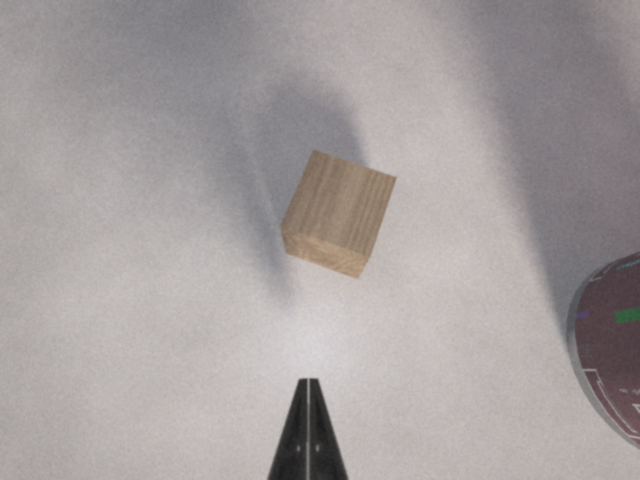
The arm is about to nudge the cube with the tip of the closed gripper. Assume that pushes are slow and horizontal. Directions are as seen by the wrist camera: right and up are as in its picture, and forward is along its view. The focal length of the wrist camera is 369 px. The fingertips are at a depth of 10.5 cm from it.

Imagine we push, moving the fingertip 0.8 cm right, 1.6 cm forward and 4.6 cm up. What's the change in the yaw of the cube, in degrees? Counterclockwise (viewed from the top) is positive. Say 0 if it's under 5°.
0

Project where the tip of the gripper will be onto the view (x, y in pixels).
(333, 235)

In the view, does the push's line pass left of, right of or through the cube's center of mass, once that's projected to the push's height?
Through it

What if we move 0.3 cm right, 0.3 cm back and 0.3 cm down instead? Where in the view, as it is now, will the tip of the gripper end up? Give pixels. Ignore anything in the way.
(317, 410)

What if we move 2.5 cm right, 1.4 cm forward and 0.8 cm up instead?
(387, 351)

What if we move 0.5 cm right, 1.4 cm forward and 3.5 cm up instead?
(326, 269)
